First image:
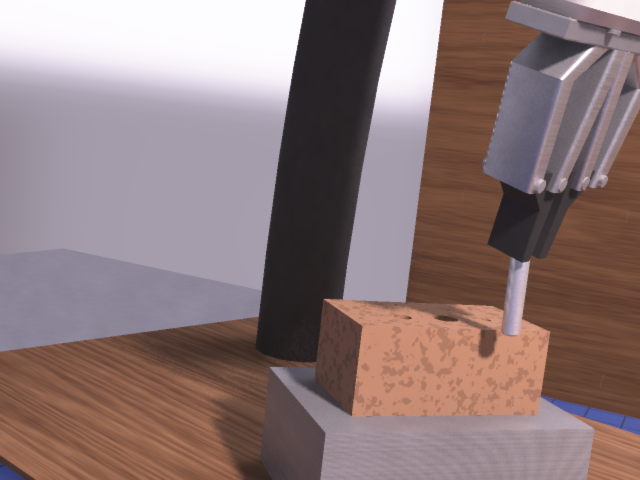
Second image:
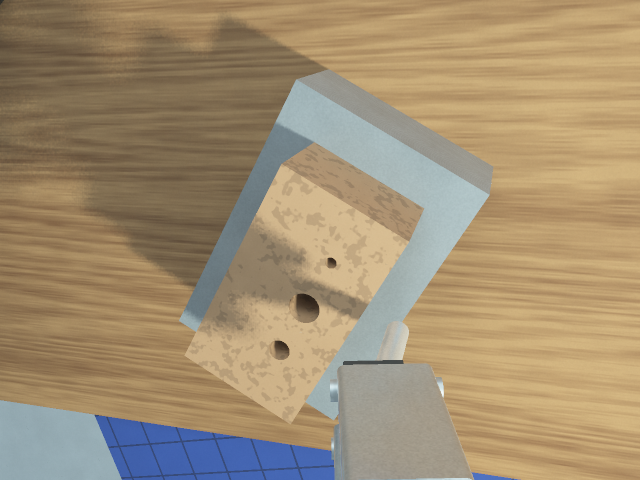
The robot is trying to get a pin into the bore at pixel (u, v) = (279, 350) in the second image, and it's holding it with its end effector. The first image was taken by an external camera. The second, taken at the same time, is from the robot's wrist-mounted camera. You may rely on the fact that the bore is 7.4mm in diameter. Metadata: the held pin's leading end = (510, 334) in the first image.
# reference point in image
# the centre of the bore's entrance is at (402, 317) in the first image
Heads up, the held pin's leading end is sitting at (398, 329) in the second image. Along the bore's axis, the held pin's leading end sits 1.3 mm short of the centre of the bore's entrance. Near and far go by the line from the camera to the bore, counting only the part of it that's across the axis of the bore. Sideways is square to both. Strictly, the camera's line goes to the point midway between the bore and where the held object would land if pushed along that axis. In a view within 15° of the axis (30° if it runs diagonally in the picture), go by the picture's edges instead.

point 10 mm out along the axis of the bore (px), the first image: (405, 292)
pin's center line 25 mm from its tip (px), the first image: (519, 269)
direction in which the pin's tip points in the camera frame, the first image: [-0.09, 0.98, 0.17]
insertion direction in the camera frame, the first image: [-0.11, 0.99, 0.12]
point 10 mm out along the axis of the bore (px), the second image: (268, 365)
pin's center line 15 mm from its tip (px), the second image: (390, 356)
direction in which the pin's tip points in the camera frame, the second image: [0.26, -0.37, 0.89]
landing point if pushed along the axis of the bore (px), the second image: (398, 327)
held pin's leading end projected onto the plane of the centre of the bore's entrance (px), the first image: (509, 338)
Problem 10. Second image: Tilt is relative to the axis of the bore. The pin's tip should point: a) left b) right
b
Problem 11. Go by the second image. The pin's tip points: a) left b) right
a
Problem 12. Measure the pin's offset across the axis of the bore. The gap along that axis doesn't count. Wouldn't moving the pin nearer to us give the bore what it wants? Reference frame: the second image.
No
